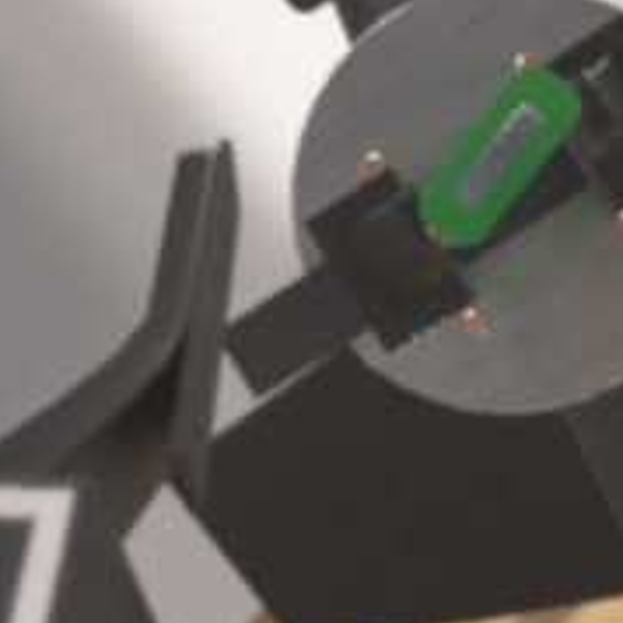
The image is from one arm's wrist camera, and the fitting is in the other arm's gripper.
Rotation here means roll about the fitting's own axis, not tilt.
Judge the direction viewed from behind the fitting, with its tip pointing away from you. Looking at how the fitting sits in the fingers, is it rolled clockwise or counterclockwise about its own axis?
clockwise

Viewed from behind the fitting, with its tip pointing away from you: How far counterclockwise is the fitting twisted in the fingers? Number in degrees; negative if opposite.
-19

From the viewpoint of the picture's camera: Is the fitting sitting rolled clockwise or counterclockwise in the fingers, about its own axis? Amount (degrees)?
counterclockwise, 19 degrees

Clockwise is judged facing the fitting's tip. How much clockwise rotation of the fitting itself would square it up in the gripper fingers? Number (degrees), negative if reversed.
19
